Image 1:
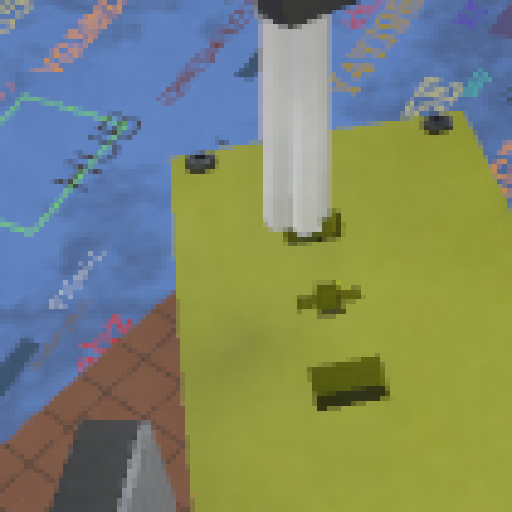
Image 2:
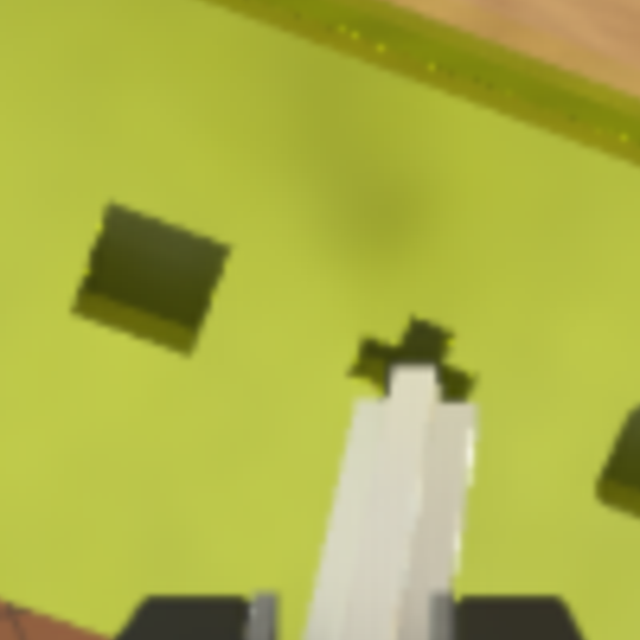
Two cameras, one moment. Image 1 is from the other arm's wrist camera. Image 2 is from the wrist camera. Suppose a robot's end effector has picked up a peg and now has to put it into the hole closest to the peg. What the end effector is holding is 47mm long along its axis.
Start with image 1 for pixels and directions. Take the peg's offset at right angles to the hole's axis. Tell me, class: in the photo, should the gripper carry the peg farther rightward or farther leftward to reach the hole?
It should carry it farther rightward.
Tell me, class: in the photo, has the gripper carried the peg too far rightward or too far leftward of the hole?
It has carried it too far leftward.
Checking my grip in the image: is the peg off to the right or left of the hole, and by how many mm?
Left, 2.8 mm
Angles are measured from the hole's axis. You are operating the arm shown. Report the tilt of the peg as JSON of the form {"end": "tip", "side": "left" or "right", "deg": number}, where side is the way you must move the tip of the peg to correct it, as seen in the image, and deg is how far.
{"end": "tip", "side": "right", "deg": 6.4}
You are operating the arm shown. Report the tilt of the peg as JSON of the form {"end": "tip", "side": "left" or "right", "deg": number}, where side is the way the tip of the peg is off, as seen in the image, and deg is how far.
{"end": "tip", "side": "left", "deg": 6.4}
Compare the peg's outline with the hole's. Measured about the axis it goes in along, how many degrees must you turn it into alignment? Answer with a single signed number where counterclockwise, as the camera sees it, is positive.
-21.0 degrees
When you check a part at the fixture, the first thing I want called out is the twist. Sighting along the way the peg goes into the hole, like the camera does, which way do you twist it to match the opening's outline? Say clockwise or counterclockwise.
clockwise
